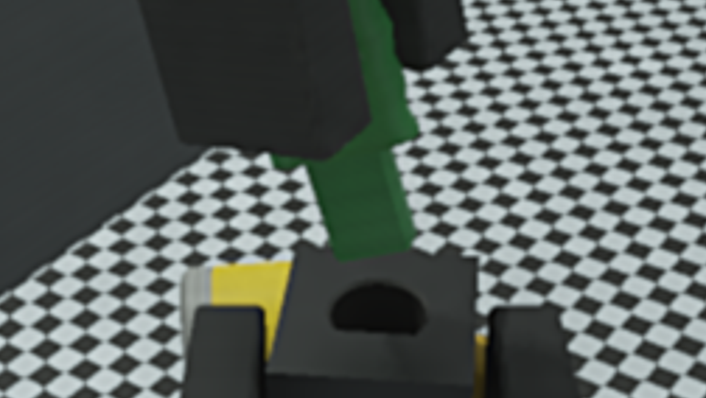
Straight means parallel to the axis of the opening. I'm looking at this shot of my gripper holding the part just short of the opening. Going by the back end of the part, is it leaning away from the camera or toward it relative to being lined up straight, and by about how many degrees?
Away from the camera, 7°

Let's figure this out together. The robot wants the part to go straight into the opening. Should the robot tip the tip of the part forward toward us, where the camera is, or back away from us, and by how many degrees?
Back away from us, 7 degrees.

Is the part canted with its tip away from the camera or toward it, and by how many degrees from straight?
Tip toward the camera, 7°

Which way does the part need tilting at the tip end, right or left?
Left
